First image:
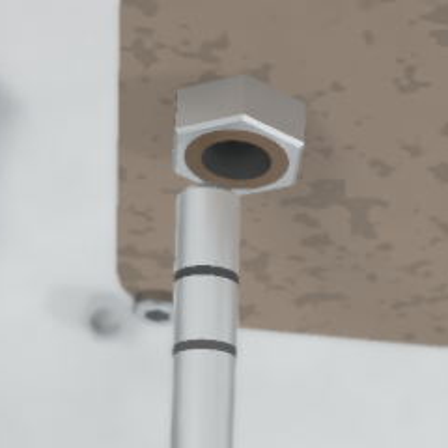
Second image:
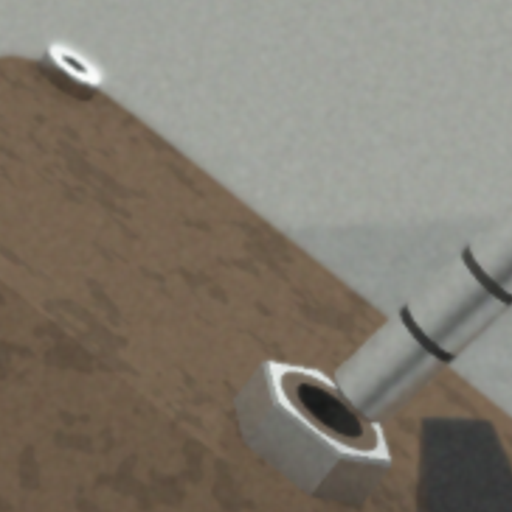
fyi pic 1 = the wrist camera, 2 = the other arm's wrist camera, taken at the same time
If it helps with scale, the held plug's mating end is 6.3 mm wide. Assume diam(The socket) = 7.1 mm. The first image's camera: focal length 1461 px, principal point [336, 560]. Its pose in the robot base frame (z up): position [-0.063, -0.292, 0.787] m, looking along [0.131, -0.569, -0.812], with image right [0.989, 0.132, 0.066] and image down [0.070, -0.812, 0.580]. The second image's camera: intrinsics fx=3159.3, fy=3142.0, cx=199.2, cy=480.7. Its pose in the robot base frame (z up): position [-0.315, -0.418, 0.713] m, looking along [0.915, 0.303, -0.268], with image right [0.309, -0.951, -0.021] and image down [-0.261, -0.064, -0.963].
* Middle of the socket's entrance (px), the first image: [236, 160]
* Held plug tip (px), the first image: [208, 191]
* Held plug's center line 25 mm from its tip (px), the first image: [202, 433]
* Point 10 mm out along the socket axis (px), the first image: [231, 248]
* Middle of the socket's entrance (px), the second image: [329, 410]
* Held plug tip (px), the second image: [354, 403]
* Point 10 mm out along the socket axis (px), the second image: [395, 325]
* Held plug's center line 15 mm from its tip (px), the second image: [475, 288]
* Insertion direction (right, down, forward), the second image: [-0.55, 0.73, 0.40]
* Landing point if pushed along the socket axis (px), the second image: [334, 428]
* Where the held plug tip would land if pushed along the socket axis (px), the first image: [210, 165]
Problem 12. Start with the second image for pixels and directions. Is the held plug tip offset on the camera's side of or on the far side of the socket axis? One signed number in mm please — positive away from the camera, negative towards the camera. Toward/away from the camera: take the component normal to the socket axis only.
-2.6
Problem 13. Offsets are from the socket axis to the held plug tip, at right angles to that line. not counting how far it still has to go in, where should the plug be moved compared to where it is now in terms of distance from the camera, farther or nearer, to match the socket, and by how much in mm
farther, 2.6 mm
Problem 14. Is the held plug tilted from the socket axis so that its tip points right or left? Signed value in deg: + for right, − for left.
-8
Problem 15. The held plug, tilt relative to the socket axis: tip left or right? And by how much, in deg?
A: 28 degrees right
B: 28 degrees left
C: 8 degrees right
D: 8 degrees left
D
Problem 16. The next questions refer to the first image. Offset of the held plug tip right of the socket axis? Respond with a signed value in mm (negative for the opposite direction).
-2.6
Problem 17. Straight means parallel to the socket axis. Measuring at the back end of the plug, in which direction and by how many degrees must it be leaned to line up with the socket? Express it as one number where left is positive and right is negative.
+2°
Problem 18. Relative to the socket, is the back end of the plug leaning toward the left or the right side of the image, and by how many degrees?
Toward the right side, 2 degrees
